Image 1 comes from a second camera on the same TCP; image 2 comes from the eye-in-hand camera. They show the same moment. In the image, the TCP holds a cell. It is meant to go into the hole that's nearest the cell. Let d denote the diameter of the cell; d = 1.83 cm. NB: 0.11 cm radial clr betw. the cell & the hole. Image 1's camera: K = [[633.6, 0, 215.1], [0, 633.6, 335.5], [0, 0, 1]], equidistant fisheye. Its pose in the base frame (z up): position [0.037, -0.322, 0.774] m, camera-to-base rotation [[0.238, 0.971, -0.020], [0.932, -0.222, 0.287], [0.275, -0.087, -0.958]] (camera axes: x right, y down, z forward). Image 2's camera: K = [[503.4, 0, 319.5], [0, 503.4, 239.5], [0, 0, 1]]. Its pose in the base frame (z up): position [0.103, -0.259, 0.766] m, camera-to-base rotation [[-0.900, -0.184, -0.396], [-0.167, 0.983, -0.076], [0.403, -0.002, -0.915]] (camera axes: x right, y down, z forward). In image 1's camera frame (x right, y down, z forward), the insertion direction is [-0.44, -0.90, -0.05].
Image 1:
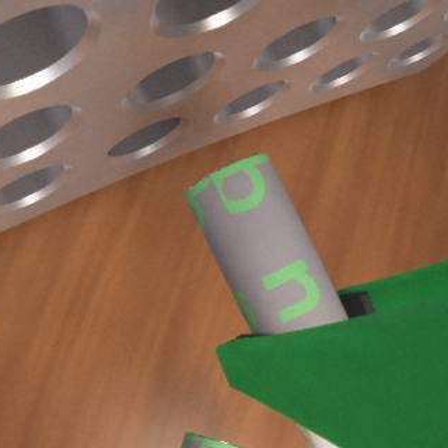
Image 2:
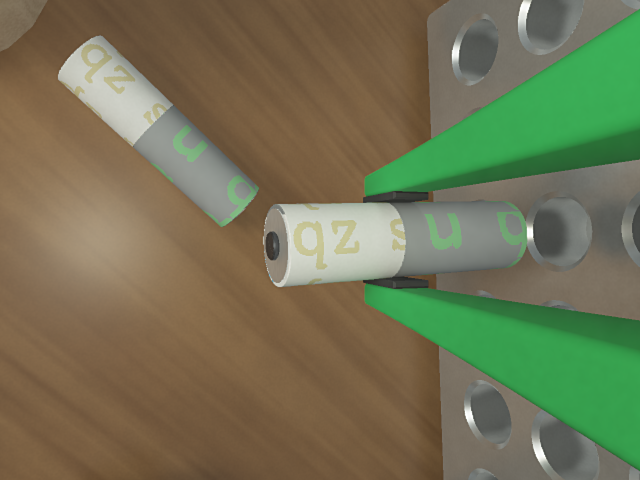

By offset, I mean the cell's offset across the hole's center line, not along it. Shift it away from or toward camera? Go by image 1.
Away
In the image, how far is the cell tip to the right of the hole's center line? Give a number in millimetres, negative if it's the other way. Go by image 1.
0.8
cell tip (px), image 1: [225, 174]
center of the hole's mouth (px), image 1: [174, 84]
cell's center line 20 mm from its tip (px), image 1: [271, 265]
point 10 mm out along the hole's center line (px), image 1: [195, 125]
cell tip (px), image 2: [502, 234]
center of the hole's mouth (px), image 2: [556, 231]
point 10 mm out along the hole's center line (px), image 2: [530, 232]
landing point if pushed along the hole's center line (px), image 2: [561, 231]
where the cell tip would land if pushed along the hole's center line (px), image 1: [176, 79]
